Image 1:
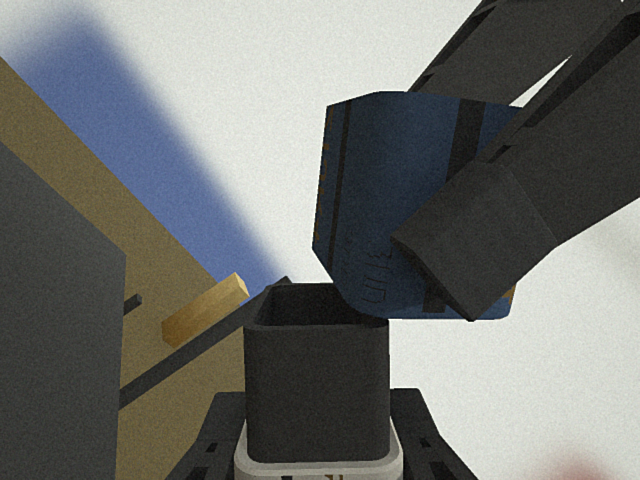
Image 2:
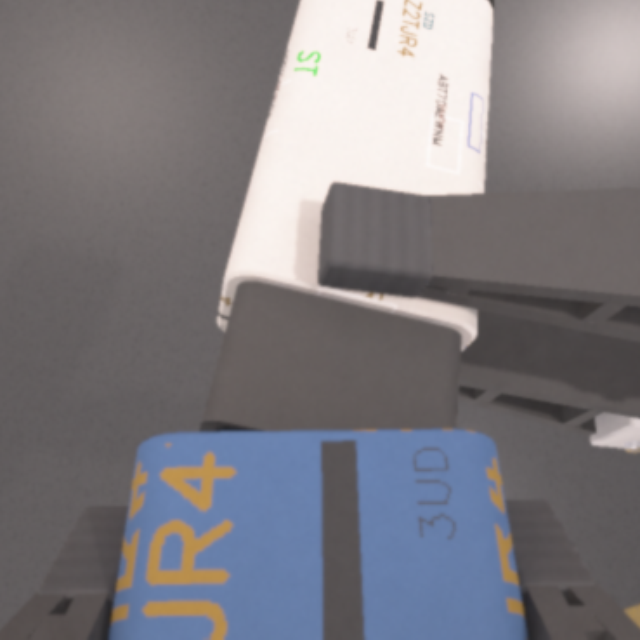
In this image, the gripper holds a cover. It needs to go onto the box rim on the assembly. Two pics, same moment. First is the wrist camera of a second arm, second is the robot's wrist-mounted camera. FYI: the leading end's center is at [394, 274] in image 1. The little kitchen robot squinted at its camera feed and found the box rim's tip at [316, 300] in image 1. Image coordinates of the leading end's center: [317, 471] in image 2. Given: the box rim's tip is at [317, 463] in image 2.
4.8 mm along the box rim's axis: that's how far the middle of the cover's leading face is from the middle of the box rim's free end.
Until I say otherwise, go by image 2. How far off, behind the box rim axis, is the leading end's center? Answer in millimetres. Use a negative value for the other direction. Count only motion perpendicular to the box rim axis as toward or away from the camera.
-17
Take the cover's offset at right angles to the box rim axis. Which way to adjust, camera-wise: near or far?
Far.
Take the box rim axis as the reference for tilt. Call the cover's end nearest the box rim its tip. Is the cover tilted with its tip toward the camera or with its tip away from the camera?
It's tilted 5° with its tip away from the camera.
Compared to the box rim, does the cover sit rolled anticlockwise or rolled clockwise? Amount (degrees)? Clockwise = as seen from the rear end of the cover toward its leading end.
11° anticlockwise
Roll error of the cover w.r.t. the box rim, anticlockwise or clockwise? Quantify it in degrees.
11° anticlockwise
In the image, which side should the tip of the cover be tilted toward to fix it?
Right
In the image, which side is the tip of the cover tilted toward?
Left
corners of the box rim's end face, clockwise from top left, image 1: [267, 283], [364, 281], [393, 327], [238, 330]
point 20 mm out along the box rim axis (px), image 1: [314, 203]
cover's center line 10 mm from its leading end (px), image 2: [318, 553]
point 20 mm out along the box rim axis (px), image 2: [293, 607]
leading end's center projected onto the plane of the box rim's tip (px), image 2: [323, 435]
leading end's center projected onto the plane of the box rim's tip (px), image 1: [394, 296]
